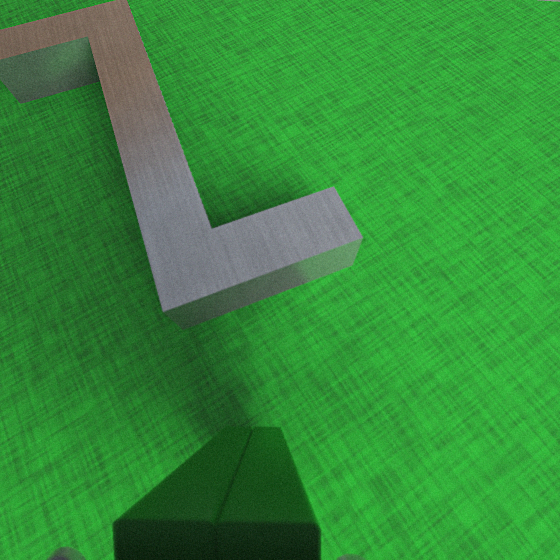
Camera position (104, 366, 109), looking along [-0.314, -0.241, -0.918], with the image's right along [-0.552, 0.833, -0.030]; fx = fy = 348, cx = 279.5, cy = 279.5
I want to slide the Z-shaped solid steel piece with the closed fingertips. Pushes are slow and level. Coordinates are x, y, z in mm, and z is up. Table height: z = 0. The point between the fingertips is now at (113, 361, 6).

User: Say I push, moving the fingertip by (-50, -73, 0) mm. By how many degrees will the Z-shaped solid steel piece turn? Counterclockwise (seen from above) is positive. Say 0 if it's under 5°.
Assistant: 0

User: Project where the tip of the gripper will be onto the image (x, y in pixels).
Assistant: (168, 199)

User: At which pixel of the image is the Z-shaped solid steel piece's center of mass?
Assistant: (149, 138)

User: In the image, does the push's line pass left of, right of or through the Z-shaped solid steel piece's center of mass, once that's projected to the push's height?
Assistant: Through it

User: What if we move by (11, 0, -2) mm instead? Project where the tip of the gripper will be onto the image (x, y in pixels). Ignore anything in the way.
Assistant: (229, 490)
